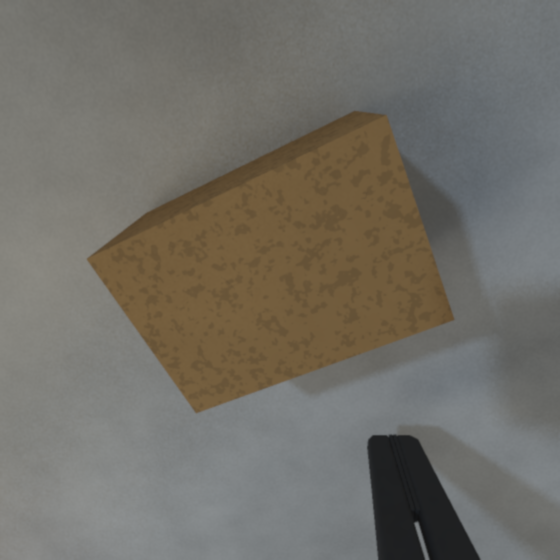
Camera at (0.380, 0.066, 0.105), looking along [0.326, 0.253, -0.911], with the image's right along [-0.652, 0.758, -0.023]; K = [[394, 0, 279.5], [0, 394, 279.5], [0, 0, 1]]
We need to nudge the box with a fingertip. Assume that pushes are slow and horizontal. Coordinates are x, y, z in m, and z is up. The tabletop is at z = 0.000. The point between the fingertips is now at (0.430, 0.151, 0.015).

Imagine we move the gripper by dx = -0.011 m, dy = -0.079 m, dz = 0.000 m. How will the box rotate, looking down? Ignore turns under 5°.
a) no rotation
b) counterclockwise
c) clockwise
c

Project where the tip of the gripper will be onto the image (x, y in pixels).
(201, 249)

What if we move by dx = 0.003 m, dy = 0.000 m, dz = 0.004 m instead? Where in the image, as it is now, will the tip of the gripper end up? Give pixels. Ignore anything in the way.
(386, 457)

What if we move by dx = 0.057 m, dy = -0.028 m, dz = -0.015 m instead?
(214, 454)

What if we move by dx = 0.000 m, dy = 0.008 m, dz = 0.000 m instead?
(408, 452)

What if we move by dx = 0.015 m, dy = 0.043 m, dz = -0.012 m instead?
(434, 493)
